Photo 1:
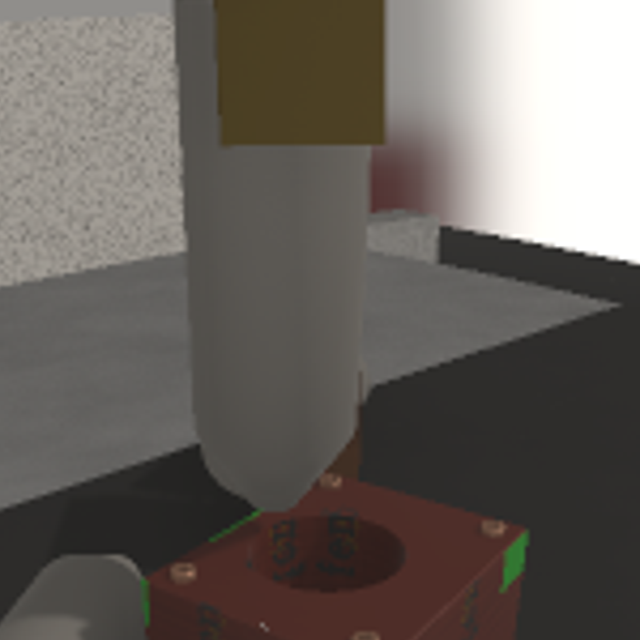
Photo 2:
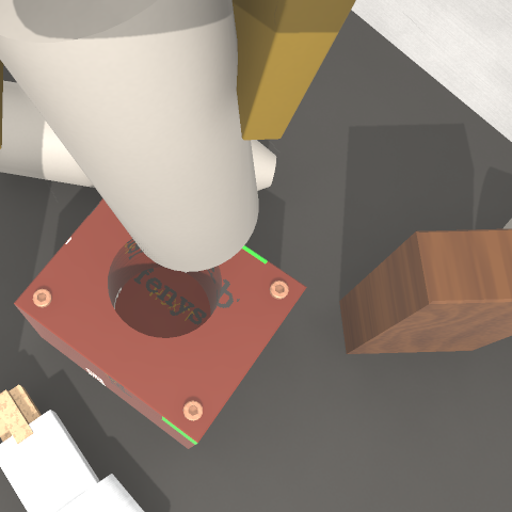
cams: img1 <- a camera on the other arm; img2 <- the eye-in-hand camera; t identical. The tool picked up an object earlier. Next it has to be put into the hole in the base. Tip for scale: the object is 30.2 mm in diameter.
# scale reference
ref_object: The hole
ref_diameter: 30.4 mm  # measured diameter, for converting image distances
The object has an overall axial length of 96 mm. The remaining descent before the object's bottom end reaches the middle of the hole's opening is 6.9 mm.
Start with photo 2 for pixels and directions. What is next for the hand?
Swing the object's top 12.7° to the right and 3.6° away from the viewer, pivoting on its leading end. Move the object 8.4 mm to the left and 11.5 mm toward the viewer. Then guide it straight in.
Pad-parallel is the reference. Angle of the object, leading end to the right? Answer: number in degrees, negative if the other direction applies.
+14.4
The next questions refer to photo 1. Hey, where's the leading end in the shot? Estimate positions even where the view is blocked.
(273, 496)
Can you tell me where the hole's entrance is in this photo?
(326, 550)
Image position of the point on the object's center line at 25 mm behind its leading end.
(275, 387)
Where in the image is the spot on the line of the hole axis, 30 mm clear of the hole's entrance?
(328, 401)
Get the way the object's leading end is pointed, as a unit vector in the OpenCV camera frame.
[0.05, 0.80, 0.60]
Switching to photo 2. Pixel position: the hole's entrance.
(164, 282)
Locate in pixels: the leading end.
(203, 236)
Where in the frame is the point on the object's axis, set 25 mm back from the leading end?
(187, 196)
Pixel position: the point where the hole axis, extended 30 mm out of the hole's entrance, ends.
(167, 238)
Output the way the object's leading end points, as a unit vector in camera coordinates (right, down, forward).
[0.23, 0.27, 0.94]
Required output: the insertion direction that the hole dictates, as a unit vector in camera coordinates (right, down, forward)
[0.00, 0.30, 0.95]
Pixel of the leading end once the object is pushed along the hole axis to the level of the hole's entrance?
(201, 246)
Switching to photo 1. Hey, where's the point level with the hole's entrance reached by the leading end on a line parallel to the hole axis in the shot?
(273, 527)
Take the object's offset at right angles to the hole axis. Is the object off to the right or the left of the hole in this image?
The left
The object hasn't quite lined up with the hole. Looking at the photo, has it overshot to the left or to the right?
It has overshot to the left.
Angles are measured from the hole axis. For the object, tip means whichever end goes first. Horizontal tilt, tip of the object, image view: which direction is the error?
Left
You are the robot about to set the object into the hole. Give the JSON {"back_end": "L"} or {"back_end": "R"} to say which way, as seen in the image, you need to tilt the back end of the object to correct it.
{"back_end": "L"}
